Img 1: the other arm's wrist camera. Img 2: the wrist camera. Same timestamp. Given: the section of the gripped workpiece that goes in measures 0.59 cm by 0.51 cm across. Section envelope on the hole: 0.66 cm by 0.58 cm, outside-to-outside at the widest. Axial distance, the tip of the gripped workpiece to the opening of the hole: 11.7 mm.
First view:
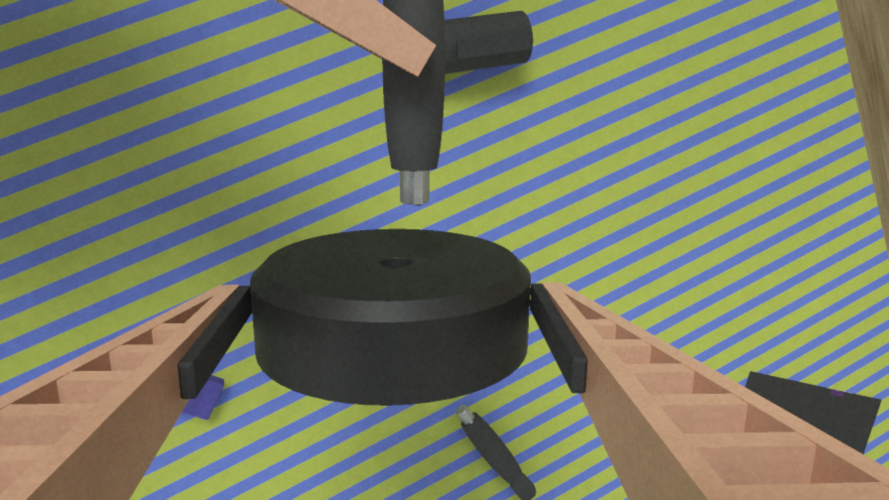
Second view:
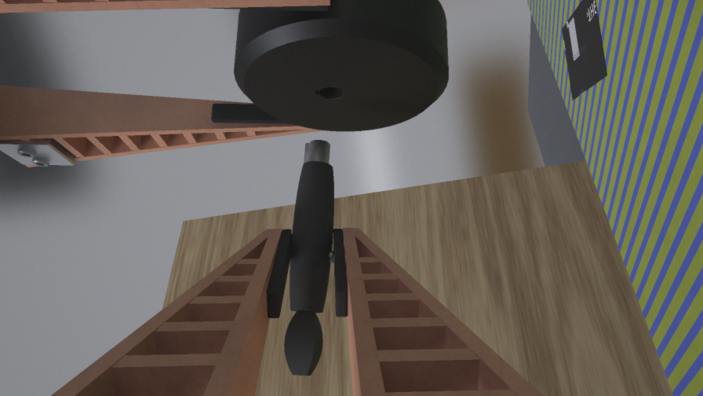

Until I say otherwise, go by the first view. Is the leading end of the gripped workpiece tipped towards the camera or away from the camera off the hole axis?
away
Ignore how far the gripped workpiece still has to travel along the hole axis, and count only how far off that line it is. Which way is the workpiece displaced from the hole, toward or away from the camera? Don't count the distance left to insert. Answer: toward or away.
toward
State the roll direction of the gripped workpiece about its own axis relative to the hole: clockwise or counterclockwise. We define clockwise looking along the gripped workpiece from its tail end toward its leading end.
counterclockwise
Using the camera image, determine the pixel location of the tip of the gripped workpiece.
[414, 201]
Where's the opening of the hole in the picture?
[395, 262]
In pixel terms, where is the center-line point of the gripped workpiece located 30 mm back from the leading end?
[413, 17]
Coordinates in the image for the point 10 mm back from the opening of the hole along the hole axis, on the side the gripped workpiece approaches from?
[395, 207]
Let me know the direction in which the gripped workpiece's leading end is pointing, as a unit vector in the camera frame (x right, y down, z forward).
[-0.01, 0.95, 0.31]
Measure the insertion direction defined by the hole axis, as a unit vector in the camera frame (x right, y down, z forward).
[-0.01, 0.96, 0.27]
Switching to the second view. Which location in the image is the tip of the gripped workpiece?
[319, 143]
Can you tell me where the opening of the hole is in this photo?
[331, 93]
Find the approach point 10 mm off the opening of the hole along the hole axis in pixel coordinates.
[330, 131]
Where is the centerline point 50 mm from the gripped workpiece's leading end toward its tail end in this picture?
[302, 362]
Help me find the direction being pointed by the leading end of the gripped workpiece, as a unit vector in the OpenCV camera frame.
[0.06, -0.95, 0.29]
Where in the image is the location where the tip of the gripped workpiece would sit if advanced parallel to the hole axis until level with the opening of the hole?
[321, 99]
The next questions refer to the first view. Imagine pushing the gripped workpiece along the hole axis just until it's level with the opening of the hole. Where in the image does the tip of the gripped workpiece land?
[414, 266]
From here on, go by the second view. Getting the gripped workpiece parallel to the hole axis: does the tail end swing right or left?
right
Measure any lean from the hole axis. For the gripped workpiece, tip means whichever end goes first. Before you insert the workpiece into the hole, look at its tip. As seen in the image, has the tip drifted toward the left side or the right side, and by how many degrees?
The right side, 2 degrees
